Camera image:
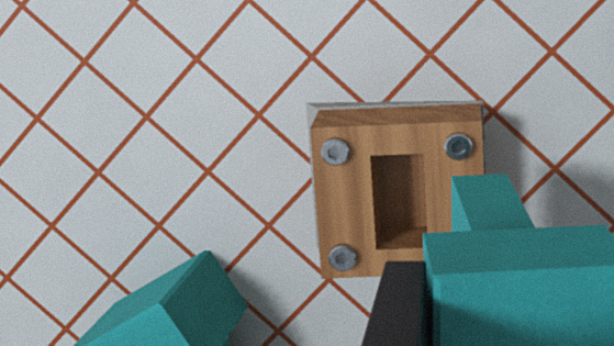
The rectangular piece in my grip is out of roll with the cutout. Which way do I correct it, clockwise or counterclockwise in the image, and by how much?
Counterclockwise, by 2°.

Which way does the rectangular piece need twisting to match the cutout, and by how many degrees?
Counterclockwise, 2°

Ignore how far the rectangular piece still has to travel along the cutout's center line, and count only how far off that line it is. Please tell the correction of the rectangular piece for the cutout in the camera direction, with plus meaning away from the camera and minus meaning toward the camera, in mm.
+1.4 mm

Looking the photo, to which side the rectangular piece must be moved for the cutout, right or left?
Left

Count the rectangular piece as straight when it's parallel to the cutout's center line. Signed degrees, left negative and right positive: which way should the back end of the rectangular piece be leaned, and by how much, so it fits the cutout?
-7°

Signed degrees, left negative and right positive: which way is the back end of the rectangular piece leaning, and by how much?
+7°

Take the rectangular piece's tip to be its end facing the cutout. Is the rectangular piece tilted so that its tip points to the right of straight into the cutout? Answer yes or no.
no
